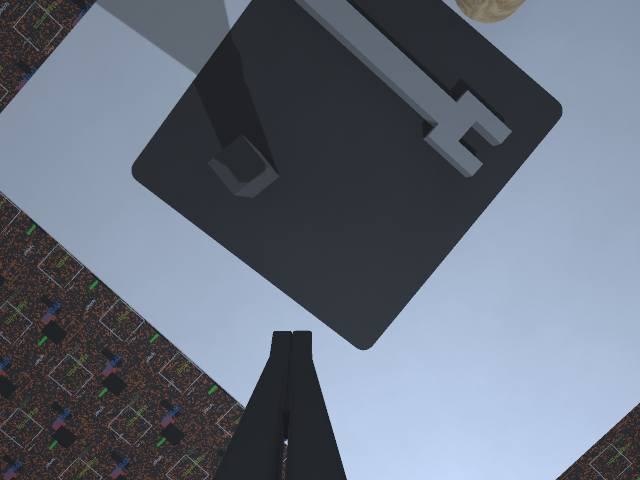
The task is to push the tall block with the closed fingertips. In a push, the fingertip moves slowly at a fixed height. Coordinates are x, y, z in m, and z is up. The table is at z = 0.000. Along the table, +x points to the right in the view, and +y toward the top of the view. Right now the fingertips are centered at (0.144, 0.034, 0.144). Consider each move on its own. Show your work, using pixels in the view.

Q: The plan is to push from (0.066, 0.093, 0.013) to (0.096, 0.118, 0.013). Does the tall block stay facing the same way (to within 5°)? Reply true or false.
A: Center of mass: (248, 170)
Path: (205, 205) to (243, 173)
Looking along the push, its line passes 0.005 m left of the center of mass.
Pushing on the left turns it clockwise.
Answer: false

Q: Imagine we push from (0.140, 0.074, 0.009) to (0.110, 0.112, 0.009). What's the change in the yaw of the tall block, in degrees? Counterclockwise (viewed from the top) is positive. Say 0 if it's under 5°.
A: Center of mass: (248, 170)
Path: (300, 229) to (261, 181)
The line of the push goes through the center of mass.
That leaves almost no lever to turn it.
Answer: 0

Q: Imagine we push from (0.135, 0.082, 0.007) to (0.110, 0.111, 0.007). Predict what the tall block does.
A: Center of mass: (248, 170)
Path: (293, 219) to (262, 182)
The line of the push goes through the center of mass.
That leaves almost no lever to turn it.
Answer: It slides along with almost no turn.
